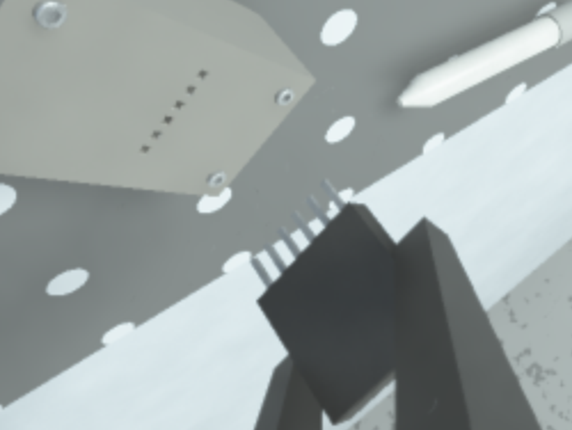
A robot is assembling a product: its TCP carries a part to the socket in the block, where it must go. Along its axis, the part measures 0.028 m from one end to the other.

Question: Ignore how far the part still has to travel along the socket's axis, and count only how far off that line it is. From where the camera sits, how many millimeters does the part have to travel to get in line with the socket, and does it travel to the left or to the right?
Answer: 5.1 mm, to the left
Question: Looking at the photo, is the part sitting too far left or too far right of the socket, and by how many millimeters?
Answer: Too far right, 5.1 mm
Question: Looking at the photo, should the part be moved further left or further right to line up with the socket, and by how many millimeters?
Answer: Further left, 5.1 mm
